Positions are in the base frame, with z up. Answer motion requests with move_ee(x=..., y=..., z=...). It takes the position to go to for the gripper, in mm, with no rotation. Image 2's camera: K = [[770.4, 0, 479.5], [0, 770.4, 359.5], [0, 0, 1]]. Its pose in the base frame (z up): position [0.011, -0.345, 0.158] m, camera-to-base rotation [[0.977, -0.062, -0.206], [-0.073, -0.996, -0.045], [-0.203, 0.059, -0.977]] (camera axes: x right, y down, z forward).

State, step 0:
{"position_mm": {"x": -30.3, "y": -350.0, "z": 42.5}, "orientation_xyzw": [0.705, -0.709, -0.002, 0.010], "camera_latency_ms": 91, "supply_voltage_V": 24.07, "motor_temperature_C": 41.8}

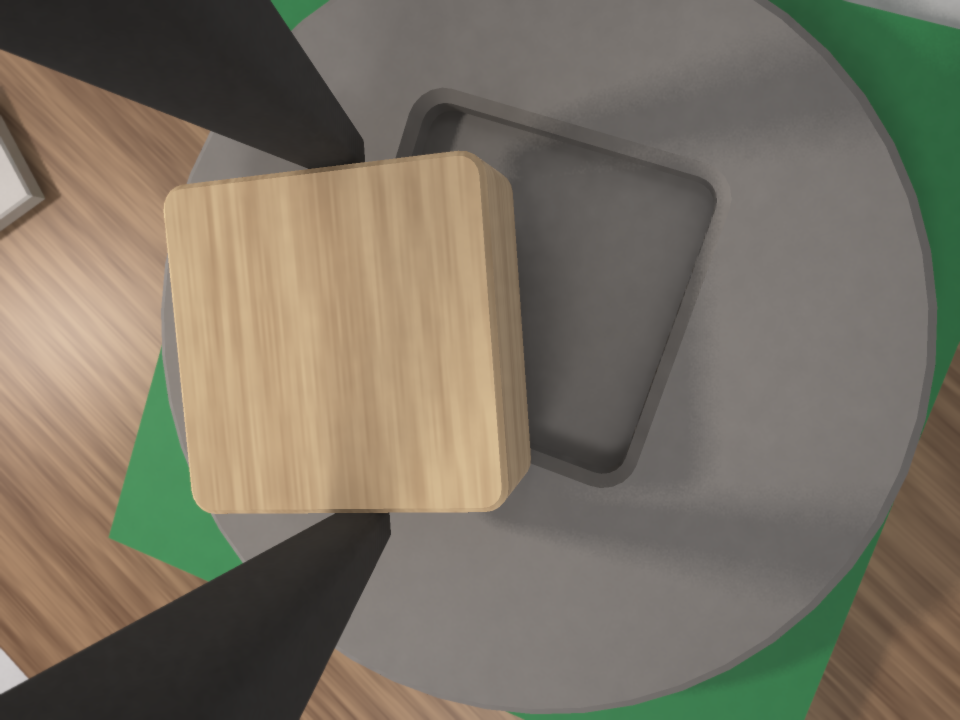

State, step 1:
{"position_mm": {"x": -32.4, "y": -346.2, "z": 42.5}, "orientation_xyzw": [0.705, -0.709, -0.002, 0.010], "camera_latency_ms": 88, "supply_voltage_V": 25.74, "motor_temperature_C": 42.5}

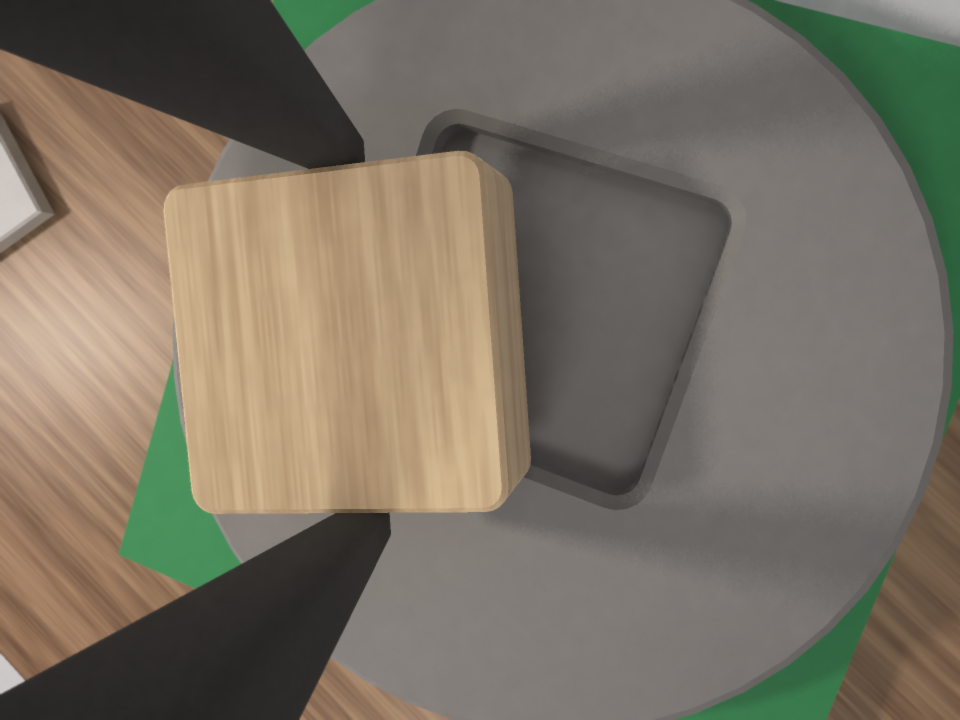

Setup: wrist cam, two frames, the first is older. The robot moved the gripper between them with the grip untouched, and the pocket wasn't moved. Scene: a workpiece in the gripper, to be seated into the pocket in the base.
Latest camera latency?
88 ms
